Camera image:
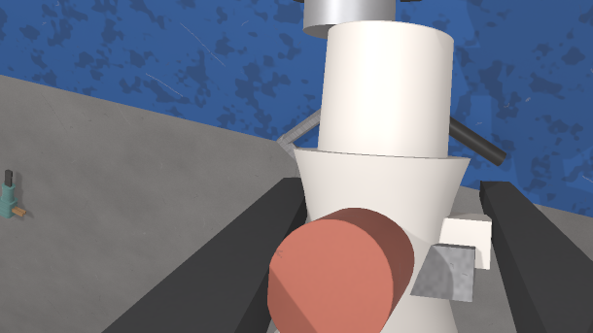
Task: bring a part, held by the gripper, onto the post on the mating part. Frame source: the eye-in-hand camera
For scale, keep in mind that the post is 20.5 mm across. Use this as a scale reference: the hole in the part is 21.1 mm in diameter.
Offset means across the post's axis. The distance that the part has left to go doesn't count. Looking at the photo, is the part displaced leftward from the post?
No
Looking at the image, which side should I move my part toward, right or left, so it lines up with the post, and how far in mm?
Left, 9.3 mm
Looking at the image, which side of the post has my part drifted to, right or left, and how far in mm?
Right, 9.3 mm
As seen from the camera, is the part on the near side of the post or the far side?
near
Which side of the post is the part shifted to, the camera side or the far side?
The camera side, 6.4 mm.
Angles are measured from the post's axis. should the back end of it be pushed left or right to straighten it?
right
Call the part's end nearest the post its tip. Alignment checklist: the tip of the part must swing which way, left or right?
left
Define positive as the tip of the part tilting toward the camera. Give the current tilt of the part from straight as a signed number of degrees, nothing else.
-2.5
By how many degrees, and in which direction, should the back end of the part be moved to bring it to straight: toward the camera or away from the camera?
2.5°, away from the camera
